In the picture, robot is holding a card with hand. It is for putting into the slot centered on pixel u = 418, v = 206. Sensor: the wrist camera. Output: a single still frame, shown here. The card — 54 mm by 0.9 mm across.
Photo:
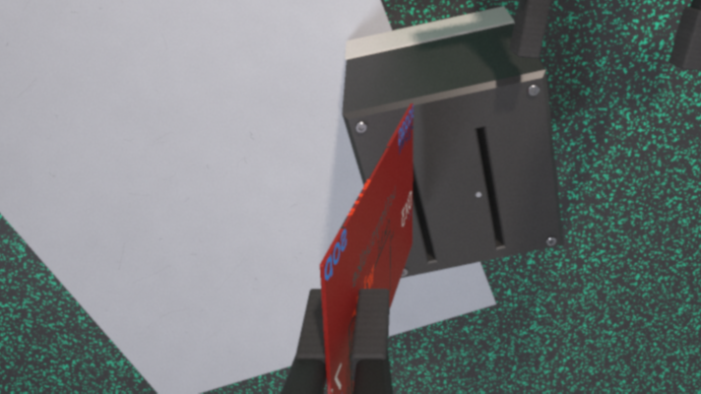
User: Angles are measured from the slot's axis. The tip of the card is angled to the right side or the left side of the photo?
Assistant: It is angled to the right side.
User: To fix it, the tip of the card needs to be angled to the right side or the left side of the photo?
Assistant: It needs to be angled to the left side.
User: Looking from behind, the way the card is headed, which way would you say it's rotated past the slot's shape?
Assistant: Clockwise.
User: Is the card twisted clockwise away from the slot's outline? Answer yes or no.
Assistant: Yes
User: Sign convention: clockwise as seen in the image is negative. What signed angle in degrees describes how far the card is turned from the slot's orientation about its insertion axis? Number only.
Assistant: -11.6
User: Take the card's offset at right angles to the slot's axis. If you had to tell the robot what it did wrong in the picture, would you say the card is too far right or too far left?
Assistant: I'd say it's too far left.
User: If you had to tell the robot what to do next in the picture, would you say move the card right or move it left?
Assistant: I'd say move it right.
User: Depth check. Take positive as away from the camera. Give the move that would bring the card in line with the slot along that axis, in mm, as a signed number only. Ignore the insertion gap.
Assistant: +22
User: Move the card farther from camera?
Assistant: Yes
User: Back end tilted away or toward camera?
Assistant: toward
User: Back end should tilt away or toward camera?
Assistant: away
